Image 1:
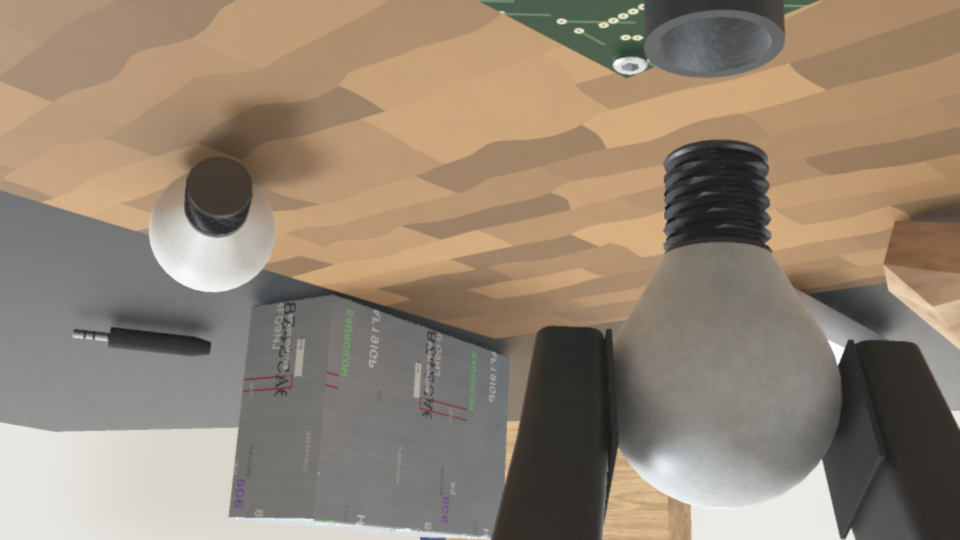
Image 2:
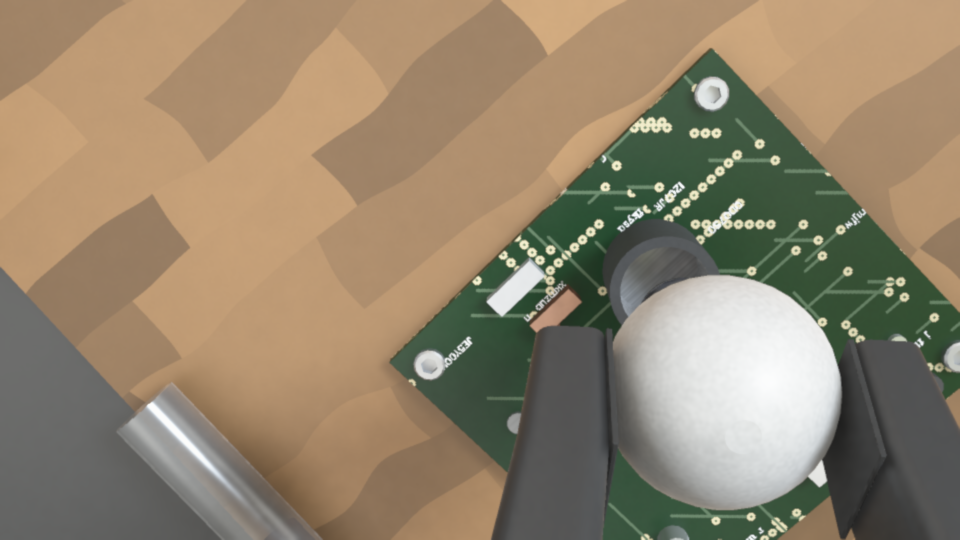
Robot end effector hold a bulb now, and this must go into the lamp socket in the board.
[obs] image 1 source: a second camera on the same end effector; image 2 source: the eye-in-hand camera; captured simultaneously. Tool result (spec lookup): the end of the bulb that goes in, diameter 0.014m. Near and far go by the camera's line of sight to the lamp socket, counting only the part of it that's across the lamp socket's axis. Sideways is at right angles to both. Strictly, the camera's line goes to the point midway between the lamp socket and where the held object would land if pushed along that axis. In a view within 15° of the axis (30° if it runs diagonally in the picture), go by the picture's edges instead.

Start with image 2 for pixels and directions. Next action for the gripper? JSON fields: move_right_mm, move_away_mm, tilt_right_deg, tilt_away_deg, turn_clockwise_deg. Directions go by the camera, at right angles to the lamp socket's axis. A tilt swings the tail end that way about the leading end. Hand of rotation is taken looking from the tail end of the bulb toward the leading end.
{"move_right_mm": 0.0, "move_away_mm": 0.1, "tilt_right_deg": 0, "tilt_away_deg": 0, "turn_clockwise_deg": 0}
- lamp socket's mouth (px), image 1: (713, 46)
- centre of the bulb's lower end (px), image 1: (715, 158)
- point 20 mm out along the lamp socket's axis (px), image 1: (715, 182)
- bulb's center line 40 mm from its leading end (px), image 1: (720, 461)
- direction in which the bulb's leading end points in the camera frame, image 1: [0.05, -0.96, 0.27]
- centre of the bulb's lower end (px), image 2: (680, 318)
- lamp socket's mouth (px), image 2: (665, 291)
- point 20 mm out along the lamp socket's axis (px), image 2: (684, 325)
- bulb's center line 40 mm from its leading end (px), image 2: (733, 417)
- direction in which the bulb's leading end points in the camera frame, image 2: [0.03, -0.25, 0.97]
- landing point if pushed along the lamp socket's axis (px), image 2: (665, 290)
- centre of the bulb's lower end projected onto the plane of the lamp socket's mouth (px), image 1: (714, 46)
